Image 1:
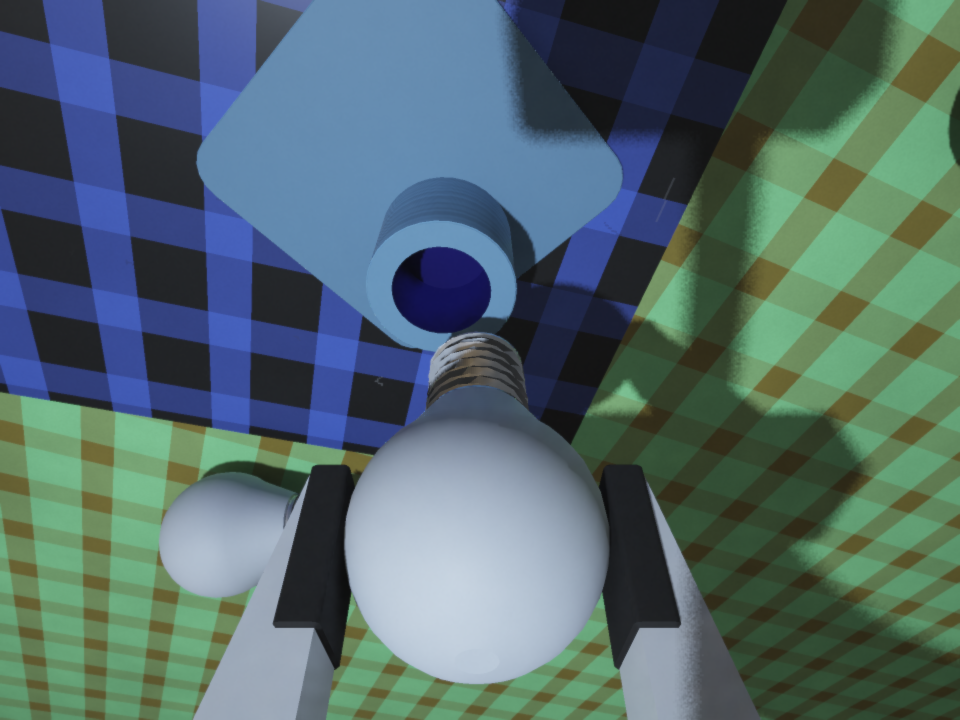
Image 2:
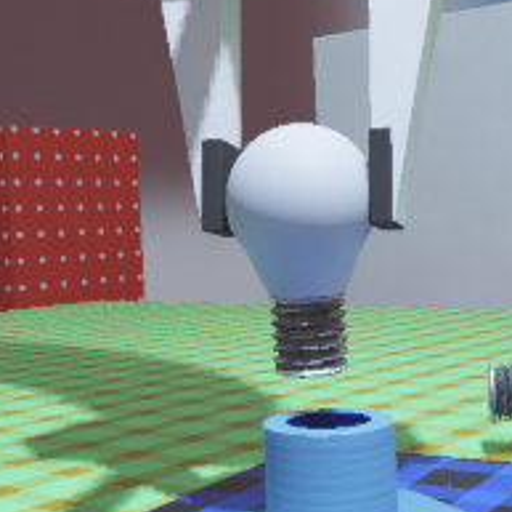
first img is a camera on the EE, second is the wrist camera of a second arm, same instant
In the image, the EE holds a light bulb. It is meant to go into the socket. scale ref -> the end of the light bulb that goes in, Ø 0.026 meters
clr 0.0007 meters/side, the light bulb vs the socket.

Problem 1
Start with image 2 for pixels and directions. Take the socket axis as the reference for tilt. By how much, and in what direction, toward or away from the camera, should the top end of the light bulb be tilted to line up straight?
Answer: 3.8° away from the camera

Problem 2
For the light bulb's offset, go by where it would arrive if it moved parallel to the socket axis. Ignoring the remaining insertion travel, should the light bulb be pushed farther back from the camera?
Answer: No.

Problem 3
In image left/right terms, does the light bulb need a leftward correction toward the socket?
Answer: No
